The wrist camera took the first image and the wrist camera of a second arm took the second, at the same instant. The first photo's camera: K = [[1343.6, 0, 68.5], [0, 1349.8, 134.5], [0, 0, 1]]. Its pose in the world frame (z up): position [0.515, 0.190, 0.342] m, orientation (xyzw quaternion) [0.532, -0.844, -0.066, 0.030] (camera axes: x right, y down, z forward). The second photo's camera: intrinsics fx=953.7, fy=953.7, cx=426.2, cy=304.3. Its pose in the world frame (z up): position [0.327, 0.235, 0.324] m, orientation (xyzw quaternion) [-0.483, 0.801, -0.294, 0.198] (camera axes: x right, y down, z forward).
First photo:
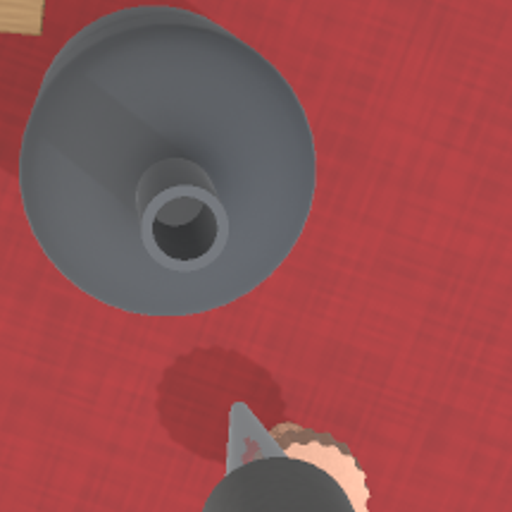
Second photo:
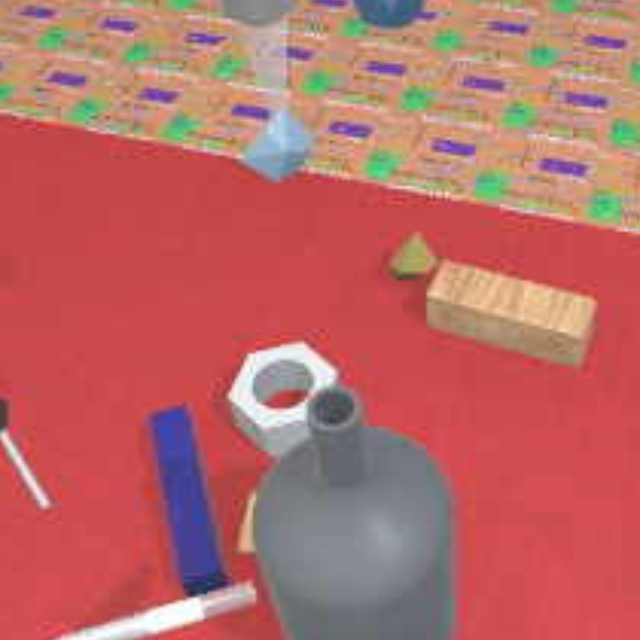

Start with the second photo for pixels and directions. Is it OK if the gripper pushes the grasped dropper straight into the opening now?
Yes. It's lined up and straight, so guide it straight in.
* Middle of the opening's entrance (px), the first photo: (184, 228)
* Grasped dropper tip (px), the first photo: (239, 410)
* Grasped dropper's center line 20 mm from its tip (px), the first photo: (264, 491)
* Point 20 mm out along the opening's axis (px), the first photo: (193, 257)
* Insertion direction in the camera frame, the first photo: [0.02, -0.14, 0.99]
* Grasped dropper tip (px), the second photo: (283, 136)
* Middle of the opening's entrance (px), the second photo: (333, 407)
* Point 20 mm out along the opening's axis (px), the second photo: (324, 359)
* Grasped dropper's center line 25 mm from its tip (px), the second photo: (261, 18)
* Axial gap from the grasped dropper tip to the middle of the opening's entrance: 87 mm
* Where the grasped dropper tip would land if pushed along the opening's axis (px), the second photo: (332, 406)
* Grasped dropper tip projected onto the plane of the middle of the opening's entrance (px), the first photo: (182, 226)
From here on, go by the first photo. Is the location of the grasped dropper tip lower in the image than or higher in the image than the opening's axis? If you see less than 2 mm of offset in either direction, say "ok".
ok
